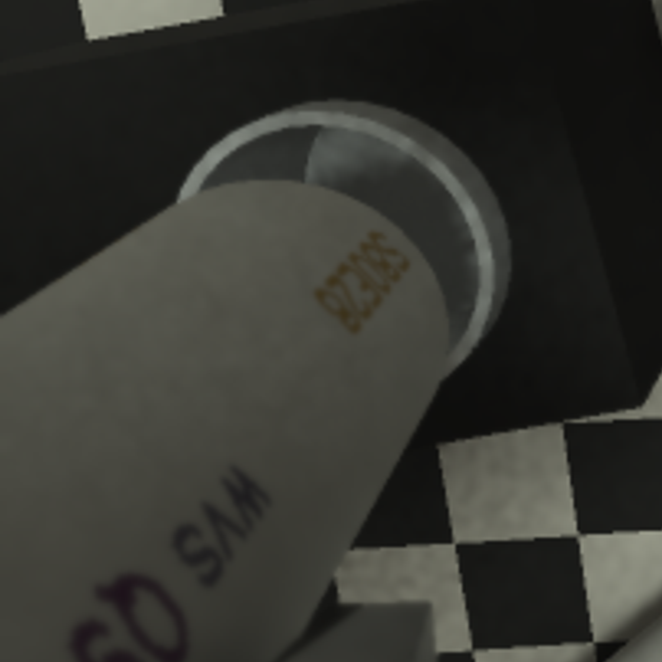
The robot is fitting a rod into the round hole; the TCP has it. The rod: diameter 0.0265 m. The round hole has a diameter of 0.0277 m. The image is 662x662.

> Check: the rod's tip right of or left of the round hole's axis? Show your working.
Tip at (281, 331), round hole at (333, 264)
Gap along the axis ≈ 17.9 mm
Pushed straight in, it lands at (371, 265)
Its miss has a component of 38.2 px right
Scale that way ≈ 10.57 px/mm
Offset = 38.2 / 10.57 = 3.6 mm
Answer: Right

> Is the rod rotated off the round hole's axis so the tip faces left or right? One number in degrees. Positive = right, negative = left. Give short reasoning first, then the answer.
Tip at (281, 331)
30 mm back along its center line: (129, 494)
If it were straight, that would be at (50, 501)
The difference has a component of 75.6 px right
At about 16.29 px/mm, that's 75.6 / 16.29 = 4.6 mm
Its rear end leans asin(4.6 / 30) = 9° that way, so its tip points left
Answer: -9

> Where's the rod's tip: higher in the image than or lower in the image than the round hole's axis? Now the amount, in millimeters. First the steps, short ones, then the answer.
Tip at (281, 331), round hole at (333, 264)
Gap along the axis ≈ 17.9 mm
Pushed straight in, it lands at (371, 265)
Its miss has a component of 1.2 px down in the image
Scale that way ≈ 9.91 px/mm
Offset = 1.2 / 9.91 = 0.1 mm
Answer: Lower, 0.1 mm
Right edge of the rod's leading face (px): (448, 320)
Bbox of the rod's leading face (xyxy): [105, 180, 448, 474]
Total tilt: 9°
